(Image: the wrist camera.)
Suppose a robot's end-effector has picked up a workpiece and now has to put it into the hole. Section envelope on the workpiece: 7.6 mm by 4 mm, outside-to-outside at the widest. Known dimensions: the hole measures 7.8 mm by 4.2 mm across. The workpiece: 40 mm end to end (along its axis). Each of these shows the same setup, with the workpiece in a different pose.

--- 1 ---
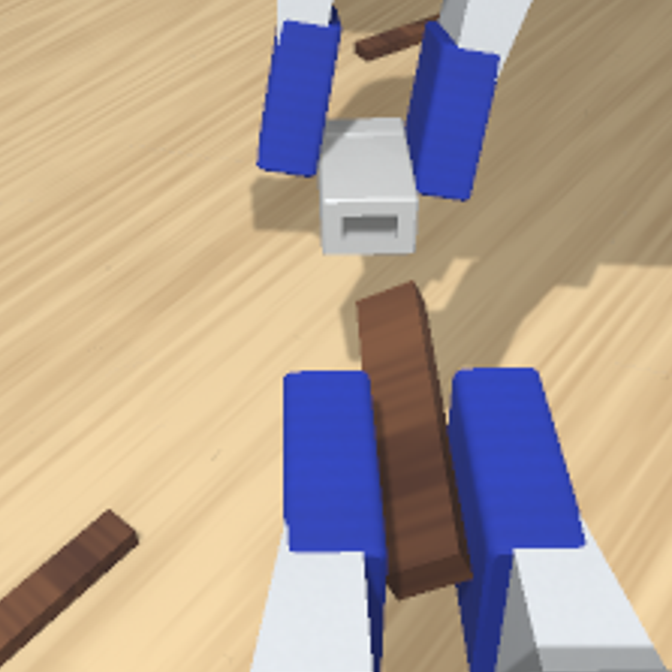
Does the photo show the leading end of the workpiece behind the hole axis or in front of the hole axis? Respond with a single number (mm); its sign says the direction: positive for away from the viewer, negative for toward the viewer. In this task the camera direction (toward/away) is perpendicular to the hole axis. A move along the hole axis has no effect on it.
-2.0
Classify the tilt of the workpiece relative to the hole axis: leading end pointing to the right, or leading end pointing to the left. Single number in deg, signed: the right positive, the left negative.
0.0
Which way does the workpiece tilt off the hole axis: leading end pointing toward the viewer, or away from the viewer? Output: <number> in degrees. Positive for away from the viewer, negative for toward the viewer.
0.0
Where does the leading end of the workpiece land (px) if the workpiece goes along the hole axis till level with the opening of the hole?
(379, 215)
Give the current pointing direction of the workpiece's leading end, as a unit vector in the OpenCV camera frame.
[-0.01, -0.55, 0.83]

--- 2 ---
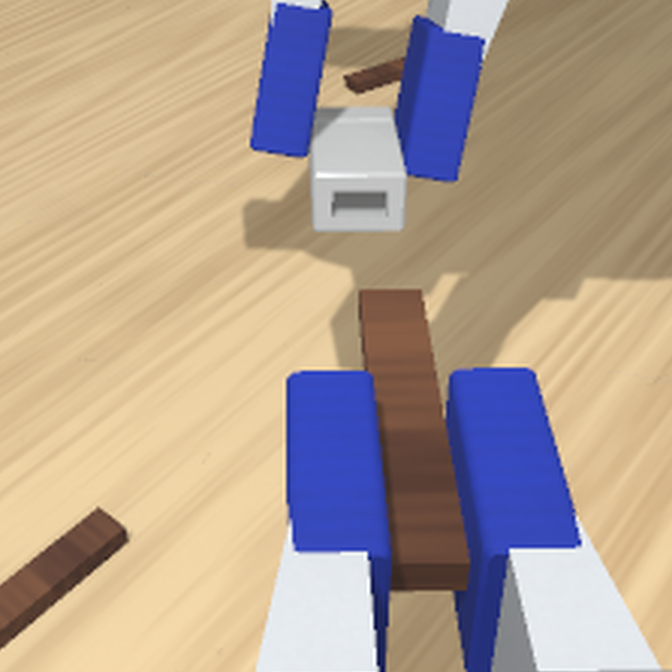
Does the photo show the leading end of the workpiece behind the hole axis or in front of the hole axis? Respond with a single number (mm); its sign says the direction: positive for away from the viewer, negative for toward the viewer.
0.4
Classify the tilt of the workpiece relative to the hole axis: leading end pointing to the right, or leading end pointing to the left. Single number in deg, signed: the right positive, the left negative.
1.0
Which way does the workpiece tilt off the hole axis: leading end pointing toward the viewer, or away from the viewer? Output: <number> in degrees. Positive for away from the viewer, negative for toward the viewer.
-3.9
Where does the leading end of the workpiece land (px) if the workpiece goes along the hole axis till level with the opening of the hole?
(374, 204)
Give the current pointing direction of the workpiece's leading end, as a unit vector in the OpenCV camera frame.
[-0.01, -0.55, 0.83]

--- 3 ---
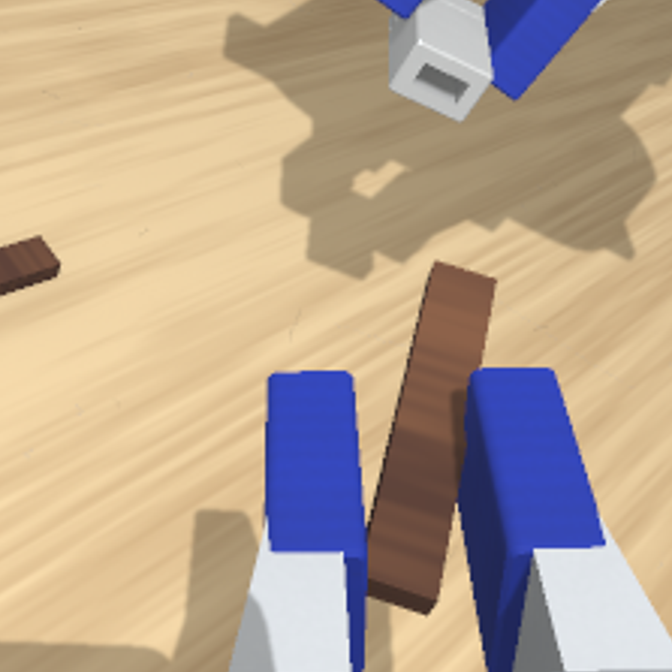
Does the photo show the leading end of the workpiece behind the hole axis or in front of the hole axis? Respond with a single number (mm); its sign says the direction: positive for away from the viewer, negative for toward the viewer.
0.8
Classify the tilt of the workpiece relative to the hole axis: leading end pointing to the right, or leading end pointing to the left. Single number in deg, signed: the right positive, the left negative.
12.4
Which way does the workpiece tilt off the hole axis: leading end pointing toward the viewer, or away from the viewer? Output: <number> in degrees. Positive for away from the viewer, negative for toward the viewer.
-7.4
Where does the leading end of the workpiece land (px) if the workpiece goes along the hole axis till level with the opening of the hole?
(447, 88)
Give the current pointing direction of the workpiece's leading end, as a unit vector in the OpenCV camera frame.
[0.26, -0.70, 0.66]

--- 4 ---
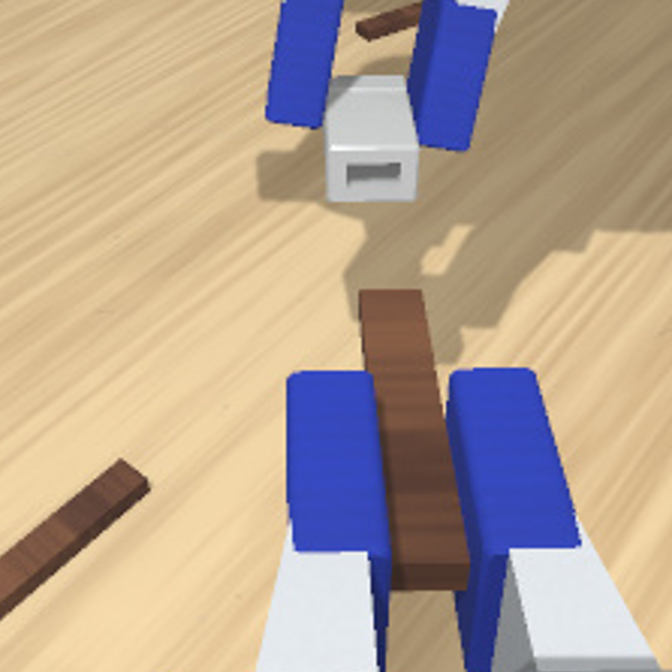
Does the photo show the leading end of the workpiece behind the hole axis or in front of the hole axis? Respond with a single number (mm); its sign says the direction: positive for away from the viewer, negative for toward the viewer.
0.0
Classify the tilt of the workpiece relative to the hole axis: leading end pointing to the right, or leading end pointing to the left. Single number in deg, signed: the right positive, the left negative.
0.0
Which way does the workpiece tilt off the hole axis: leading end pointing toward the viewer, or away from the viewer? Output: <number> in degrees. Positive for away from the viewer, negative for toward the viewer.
0.0
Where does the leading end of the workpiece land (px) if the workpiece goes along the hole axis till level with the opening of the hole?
(373, 175)
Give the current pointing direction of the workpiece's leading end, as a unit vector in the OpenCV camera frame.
[-0.01, -0.55, 0.83]

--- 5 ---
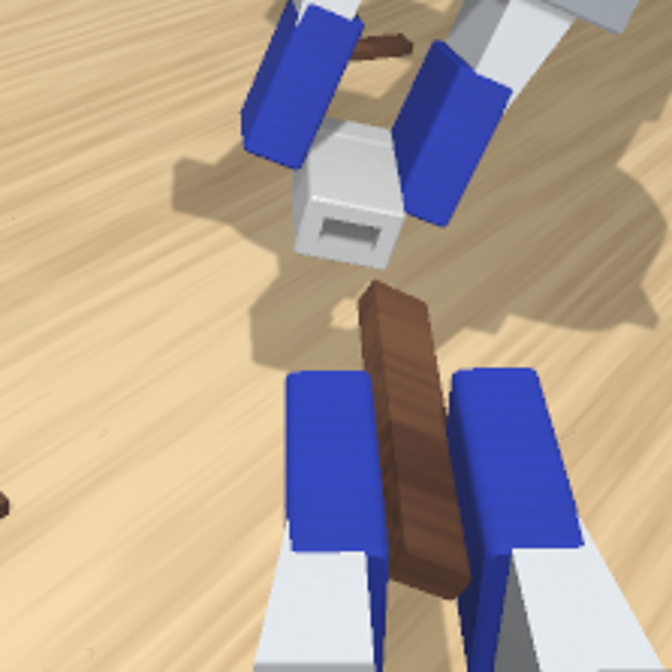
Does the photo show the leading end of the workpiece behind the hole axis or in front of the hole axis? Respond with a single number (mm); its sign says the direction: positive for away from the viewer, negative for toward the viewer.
0.9
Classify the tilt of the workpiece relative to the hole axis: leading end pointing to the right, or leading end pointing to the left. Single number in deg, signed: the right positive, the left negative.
0.0
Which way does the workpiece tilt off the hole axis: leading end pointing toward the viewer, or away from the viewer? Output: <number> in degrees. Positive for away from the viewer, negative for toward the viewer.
0.0
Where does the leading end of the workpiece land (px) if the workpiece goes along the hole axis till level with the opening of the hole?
(383, 237)
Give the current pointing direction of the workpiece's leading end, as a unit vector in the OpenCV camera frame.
[-0.01, -0.55, 0.83]

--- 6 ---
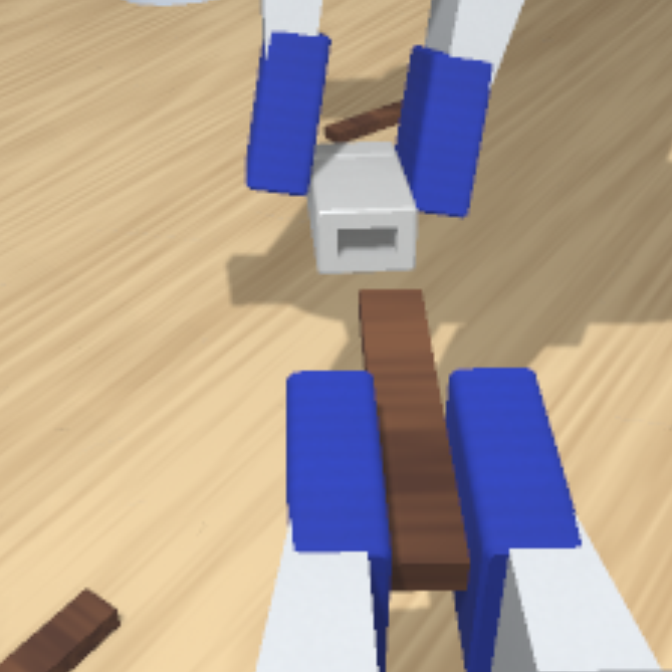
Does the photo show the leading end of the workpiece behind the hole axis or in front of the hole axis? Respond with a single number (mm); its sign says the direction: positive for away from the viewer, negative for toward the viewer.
2.0
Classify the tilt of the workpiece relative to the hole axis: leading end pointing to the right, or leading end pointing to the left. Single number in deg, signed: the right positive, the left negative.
4.6
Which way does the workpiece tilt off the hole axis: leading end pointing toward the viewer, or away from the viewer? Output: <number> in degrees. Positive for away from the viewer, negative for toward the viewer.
-6.7
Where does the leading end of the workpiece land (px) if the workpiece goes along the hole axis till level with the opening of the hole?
(377, 253)
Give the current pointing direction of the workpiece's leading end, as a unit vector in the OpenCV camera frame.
[-0.01, -0.55, 0.83]

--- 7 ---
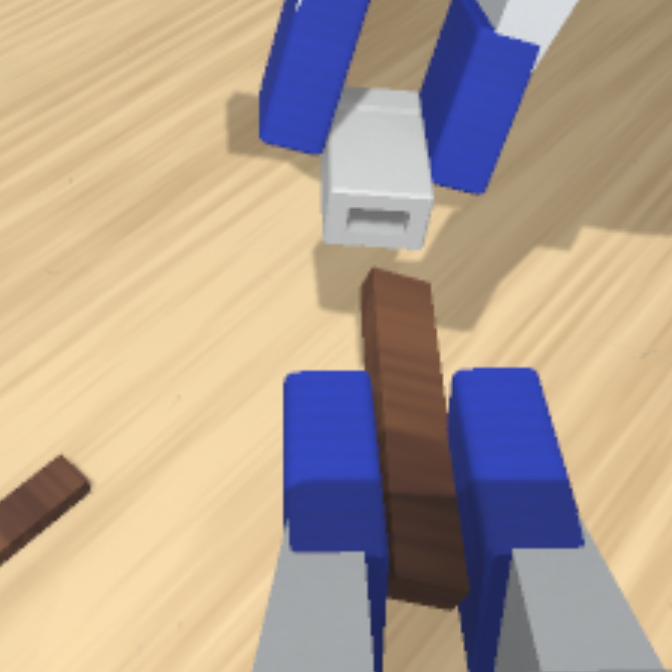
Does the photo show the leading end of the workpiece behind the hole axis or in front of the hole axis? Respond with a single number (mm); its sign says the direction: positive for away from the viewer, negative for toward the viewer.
1.4
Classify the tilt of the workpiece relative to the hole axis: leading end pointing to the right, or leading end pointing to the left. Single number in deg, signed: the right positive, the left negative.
0.0
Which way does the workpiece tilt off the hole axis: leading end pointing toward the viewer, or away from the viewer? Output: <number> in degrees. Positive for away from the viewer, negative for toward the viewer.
0.0
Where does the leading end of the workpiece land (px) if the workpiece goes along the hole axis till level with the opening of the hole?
(389, 228)
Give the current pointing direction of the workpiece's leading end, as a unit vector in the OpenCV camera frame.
[0.00, -0.66, 0.75]

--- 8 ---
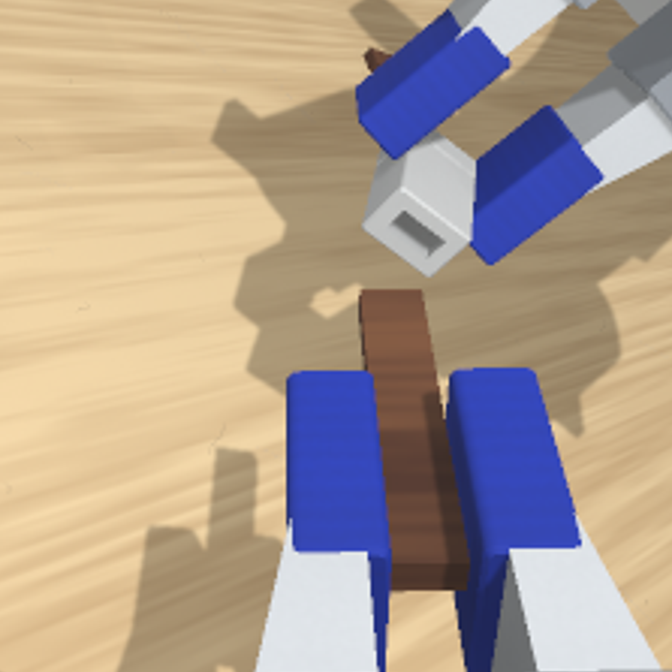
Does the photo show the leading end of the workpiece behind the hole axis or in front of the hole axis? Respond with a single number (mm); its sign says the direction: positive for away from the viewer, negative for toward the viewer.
-5.3
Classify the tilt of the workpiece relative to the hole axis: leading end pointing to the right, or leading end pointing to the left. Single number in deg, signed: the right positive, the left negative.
-11.2
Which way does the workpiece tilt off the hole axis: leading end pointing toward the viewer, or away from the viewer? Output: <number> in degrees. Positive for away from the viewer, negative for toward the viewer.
-0.9
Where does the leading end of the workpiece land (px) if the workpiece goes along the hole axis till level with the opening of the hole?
(407, 201)
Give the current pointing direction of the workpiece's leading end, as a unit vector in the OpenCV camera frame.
[-0.01, -0.55, 0.83]
